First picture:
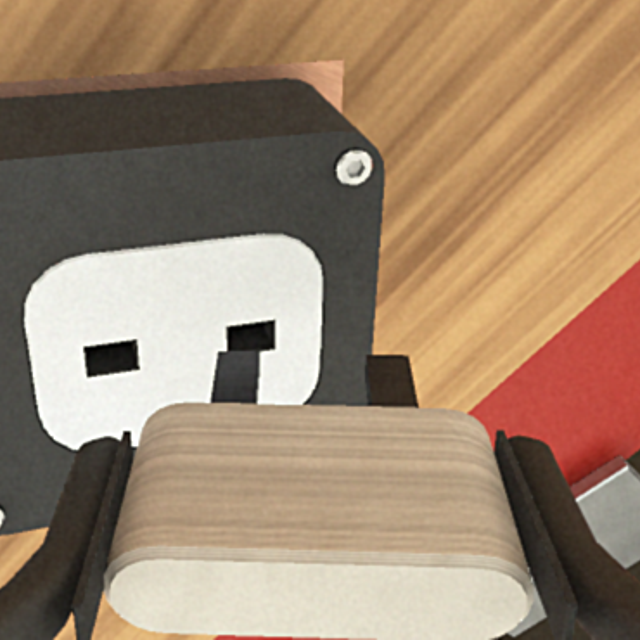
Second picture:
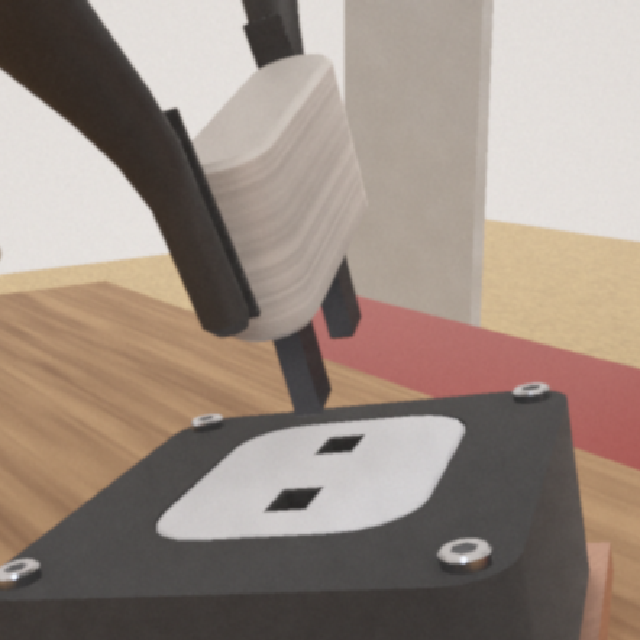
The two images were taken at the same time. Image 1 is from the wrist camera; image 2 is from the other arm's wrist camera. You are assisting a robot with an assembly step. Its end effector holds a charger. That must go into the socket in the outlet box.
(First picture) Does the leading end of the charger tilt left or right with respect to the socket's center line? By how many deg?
Right, 16.0°
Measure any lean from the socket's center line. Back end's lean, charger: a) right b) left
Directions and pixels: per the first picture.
b
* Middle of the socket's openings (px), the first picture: (183, 348)
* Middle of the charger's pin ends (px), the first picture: (312, 361)
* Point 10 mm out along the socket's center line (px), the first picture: (193, 386)
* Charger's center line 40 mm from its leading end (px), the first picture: (316, 589)
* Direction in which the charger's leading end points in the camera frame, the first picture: [0.03, -0.45, 0.89]
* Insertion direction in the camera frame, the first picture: [-0.26, -0.43, 0.86]
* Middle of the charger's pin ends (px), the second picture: (331, 365)
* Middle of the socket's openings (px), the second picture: (318, 470)
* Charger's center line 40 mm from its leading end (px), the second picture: (260, 114)
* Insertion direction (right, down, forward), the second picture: [0.18, 0.96, 0.23]
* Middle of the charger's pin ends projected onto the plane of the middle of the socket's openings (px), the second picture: (343, 430)
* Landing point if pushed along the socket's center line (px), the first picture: (293, 324)
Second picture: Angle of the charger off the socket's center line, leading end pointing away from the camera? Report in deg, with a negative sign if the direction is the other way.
15.8
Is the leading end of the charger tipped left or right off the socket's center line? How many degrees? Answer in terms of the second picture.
Right, 5.1°
